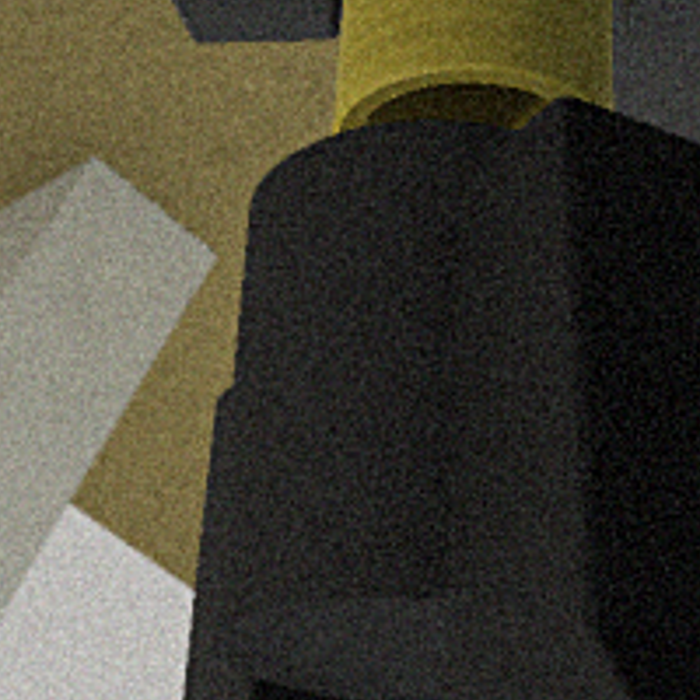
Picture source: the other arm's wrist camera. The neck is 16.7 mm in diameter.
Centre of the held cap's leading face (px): [444, 222]
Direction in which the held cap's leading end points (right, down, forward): [0.03, -0.94, 0.35]
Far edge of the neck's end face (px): [469, 217]

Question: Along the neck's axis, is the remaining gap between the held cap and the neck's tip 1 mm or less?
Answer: No
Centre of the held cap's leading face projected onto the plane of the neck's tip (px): [446, 153]
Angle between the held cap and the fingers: 0°

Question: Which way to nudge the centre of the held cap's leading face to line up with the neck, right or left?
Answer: Right

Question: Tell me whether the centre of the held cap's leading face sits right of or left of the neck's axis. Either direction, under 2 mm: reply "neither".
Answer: neither
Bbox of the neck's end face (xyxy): [332, 67, 614, 217]
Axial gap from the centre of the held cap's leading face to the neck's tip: 5 mm
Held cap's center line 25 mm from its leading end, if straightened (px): [427, 642]

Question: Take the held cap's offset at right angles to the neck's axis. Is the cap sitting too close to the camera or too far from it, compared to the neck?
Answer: Too far
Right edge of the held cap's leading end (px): [637, 231]

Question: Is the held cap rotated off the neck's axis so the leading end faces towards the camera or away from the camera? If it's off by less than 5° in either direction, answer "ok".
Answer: ok

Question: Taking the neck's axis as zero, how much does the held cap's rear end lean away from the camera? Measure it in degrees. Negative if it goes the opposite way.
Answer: 0
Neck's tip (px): [472, 147]
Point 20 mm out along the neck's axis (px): [462, 464]
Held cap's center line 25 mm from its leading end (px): [427, 642]
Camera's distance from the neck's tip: 9.7 cm
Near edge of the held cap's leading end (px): [446, 116]
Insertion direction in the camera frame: [0.03, -0.94, 0.35]
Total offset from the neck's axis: 2 mm
